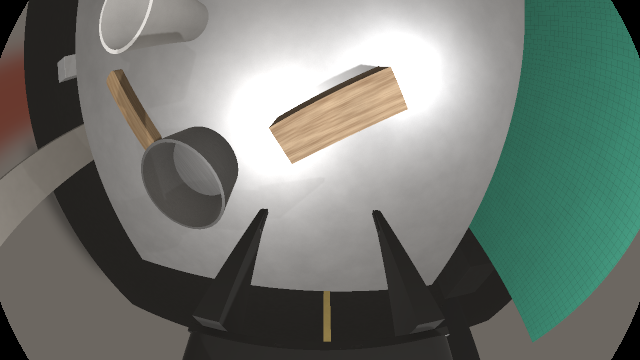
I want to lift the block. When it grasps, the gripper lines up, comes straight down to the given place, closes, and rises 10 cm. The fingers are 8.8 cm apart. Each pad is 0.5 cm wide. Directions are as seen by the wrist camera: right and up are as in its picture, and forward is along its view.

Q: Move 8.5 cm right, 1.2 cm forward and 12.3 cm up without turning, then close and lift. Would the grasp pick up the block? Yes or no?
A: No

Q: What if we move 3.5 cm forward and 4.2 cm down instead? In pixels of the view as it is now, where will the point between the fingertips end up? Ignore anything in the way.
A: [320, 247]

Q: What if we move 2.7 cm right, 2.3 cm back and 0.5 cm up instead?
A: [357, 209]

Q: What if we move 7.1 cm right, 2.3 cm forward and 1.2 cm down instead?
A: [392, 219]

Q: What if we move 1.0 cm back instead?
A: [320, 213]

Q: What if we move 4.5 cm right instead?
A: [373, 211]

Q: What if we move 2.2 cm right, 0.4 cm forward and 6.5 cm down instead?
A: [343, 279]

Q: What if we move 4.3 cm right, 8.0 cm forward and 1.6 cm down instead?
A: [355, 214]

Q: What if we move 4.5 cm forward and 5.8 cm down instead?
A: [320, 258]
